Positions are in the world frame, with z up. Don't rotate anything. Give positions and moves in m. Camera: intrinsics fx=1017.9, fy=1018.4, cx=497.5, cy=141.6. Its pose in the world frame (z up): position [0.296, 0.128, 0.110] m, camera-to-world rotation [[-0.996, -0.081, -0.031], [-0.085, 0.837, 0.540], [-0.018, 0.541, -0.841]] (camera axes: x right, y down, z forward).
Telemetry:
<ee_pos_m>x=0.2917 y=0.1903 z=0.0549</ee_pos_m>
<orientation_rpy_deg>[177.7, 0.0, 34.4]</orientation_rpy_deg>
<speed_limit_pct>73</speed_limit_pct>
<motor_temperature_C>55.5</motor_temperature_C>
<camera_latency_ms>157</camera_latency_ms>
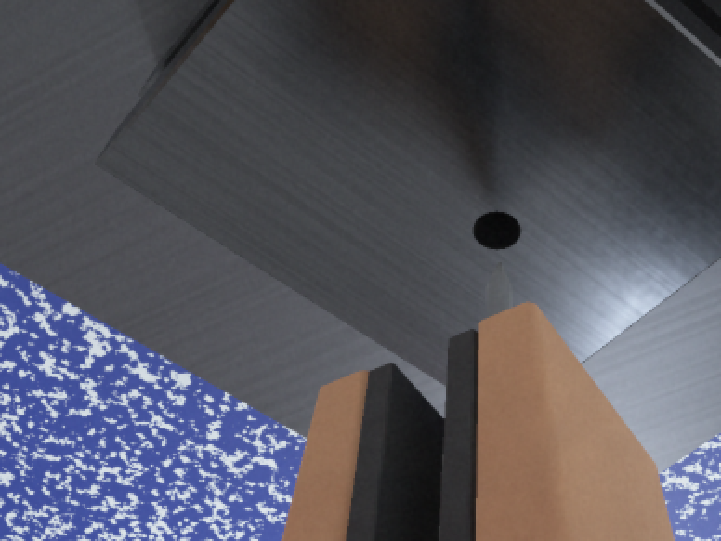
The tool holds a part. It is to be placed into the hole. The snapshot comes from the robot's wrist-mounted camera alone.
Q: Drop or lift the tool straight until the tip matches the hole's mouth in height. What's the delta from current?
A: x=0.0000 y=0.0000 z=-0.0041
